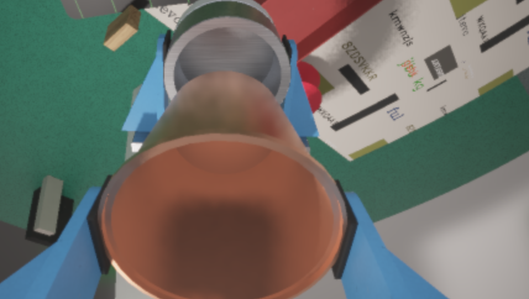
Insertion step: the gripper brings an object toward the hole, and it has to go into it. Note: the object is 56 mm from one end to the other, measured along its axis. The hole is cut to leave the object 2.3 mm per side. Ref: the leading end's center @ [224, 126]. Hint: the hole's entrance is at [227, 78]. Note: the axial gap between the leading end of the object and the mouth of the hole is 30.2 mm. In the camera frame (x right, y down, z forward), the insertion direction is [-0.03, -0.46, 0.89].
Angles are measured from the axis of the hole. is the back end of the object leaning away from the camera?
no
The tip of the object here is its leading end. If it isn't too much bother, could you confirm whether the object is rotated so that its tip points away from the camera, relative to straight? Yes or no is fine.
Yes
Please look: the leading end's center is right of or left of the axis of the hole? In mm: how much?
2.1 mm left
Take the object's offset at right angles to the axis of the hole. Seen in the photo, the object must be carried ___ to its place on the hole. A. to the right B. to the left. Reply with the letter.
A
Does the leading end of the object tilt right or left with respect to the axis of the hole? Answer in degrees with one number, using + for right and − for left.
1
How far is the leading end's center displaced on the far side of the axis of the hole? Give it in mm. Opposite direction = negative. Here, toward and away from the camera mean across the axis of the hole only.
2.8
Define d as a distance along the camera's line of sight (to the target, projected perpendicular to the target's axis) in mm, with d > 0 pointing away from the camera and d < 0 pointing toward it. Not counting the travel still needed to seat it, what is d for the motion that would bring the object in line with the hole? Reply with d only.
-2.8
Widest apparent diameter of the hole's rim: 108 px
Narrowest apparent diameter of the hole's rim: 95 px
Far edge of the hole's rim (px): [229, 123]
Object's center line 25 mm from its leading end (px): [223, 165]
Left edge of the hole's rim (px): [173, 81]
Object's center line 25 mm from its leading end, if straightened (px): [226, 176]
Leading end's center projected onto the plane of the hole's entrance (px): [222, 84]
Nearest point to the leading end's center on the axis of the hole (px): [230, 119]
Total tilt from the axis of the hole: 9°
